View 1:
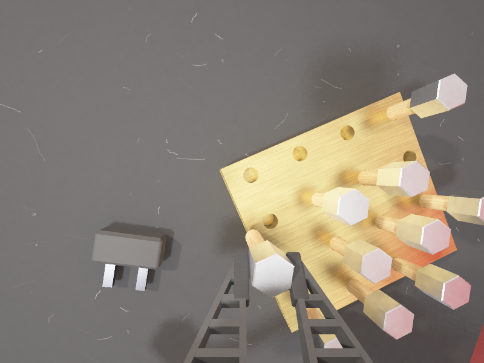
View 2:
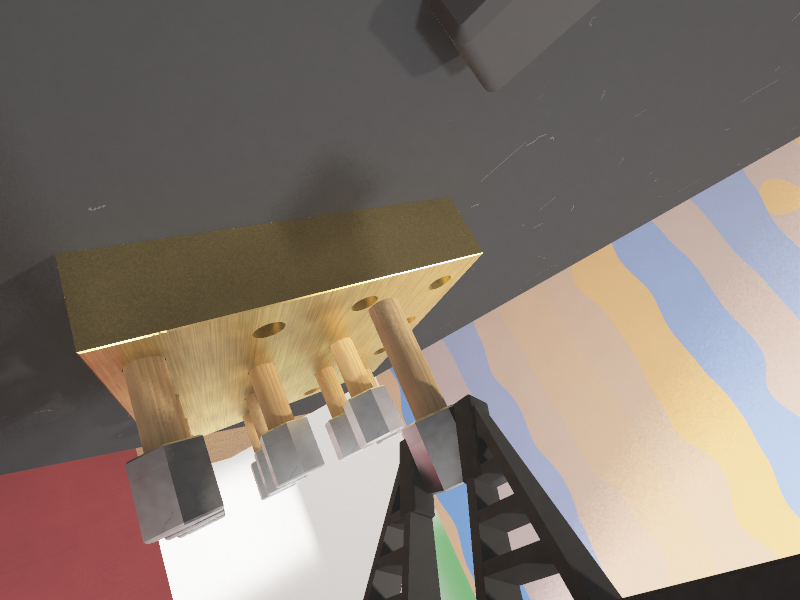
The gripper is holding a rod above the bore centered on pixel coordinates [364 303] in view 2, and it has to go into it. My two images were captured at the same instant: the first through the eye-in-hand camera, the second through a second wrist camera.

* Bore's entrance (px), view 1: [270, 221]
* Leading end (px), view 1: [253, 237]
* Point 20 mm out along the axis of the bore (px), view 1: [278, 227]
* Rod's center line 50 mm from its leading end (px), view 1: [271, 273]
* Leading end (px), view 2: [383, 305]
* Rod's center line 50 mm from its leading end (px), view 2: [456, 468]
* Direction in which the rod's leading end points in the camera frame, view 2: [-0.40, -0.86, 0.33]
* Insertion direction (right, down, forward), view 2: [-0.43, -0.85, 0.29]
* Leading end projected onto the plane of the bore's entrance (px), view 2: [371, 283]
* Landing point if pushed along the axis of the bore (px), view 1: [251, 233]
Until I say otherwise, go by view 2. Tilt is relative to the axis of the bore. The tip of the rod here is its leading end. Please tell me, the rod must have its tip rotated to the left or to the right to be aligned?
To the left.
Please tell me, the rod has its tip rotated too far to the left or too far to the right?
Too far to the right.
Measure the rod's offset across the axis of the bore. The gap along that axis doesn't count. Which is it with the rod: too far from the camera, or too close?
Too close to the camera, 14.3 mm.
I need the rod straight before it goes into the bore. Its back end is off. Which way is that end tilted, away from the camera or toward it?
Toward the camera.
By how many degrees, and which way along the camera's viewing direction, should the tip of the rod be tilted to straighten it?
2° toward the camera
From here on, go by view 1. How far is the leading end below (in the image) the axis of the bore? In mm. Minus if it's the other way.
+8.0
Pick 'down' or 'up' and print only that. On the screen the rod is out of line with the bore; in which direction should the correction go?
up
